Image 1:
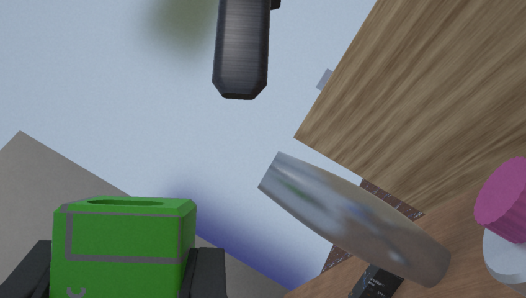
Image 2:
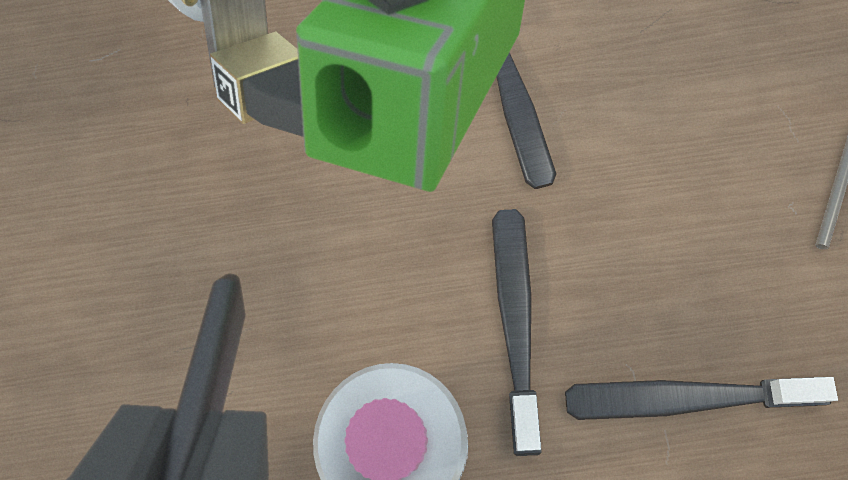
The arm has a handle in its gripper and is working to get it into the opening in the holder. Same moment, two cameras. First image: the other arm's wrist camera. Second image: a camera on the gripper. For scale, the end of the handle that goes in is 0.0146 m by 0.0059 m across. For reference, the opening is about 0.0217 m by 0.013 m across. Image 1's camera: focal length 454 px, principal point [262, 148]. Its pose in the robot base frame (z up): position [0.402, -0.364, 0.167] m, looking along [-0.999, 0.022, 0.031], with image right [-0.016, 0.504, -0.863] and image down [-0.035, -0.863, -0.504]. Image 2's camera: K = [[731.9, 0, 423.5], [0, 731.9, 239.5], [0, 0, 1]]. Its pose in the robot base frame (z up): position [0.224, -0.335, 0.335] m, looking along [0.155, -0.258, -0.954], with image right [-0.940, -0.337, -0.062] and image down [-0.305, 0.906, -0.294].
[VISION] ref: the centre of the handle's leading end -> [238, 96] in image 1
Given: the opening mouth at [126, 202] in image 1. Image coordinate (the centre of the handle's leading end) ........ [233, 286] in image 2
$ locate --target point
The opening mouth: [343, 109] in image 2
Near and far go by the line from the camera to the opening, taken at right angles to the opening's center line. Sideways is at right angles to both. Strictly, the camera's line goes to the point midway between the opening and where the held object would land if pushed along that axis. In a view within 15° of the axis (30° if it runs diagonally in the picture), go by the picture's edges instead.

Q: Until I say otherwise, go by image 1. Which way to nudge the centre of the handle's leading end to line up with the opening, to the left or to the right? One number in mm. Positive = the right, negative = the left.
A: -29

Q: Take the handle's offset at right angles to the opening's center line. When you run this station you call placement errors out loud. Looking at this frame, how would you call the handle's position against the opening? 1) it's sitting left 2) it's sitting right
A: 2
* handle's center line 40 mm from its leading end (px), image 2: [188, 457]
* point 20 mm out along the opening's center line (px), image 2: [300, 165]

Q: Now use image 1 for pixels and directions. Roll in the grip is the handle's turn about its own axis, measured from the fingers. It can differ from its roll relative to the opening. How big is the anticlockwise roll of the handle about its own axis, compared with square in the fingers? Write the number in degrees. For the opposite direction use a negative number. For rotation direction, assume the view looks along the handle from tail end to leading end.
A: 0
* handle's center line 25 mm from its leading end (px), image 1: [243, 15]
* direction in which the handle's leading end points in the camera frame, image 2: [0.02, -0.72, 0.69]
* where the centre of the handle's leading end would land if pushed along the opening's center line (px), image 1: [233, 212]
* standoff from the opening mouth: 30 mm

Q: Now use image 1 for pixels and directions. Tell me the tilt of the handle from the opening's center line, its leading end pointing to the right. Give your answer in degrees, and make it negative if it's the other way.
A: -3

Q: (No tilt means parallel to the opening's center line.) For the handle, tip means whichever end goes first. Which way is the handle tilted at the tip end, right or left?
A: Left
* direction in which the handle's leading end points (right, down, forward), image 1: [-0.04, 0.94, -0.34]
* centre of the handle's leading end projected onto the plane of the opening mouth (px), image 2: [296, 200]

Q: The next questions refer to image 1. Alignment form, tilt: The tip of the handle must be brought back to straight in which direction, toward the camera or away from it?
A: The tip must be brought back 18° away from the camera.

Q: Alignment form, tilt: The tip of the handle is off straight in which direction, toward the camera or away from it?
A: The tip is off straight by 18° toward the camera.

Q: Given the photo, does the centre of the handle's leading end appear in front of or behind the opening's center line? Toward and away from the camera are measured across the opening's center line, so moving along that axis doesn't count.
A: in front

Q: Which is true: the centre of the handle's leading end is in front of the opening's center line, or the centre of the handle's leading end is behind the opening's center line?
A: in front
